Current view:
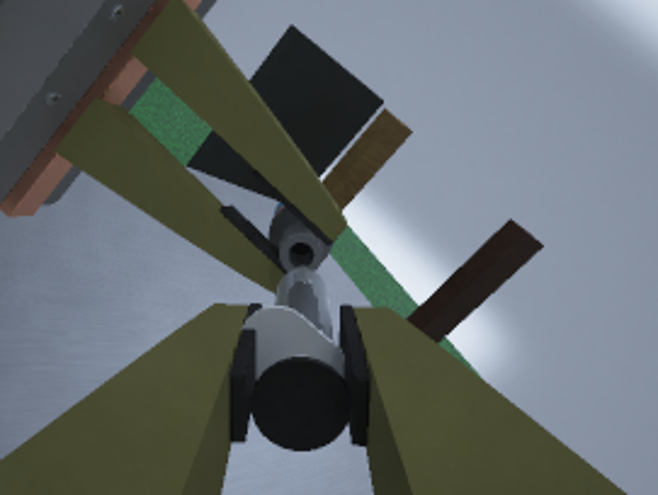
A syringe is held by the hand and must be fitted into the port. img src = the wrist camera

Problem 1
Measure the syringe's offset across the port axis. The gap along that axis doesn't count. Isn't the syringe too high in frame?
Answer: No
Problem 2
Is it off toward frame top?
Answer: No
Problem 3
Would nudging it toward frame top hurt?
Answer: No
